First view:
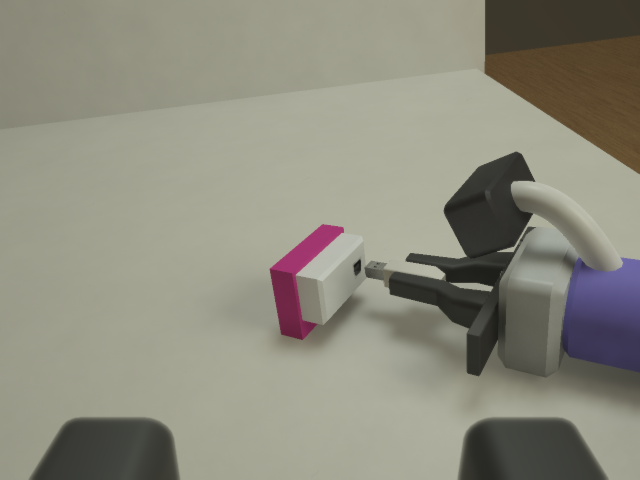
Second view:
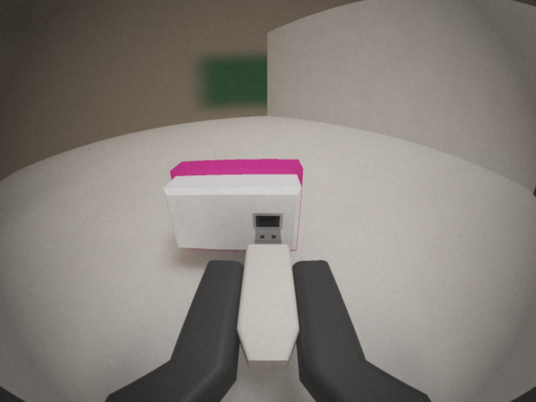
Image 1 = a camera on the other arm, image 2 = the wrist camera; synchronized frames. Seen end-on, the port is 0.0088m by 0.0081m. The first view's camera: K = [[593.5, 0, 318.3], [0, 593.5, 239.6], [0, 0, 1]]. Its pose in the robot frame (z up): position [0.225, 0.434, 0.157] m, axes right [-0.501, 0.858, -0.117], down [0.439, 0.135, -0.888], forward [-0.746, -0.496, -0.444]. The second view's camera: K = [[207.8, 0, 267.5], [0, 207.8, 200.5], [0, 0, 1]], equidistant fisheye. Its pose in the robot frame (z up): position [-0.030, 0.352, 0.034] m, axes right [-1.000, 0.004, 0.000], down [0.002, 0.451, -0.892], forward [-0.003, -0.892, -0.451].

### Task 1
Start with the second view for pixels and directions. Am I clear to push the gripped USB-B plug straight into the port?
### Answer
Yes. It's lined up and straight, so slide it straight in.
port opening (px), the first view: [357, 267]
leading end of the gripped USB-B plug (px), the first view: [368, 269]
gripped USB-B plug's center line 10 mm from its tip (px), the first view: [384, 272]
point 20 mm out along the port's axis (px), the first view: [389, 273]
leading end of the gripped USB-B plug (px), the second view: [267, 235]
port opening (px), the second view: [267, 224]
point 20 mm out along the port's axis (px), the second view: [268, 262]
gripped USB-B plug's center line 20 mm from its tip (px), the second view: [267, 279]
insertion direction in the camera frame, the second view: [0.00, -0.45, 0.89]
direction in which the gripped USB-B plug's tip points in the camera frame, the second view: [0.00, -0.45, 0.89]
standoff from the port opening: 6.6 mm
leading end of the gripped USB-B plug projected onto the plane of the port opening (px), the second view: [267, 224]
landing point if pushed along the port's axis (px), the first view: [357, 267]
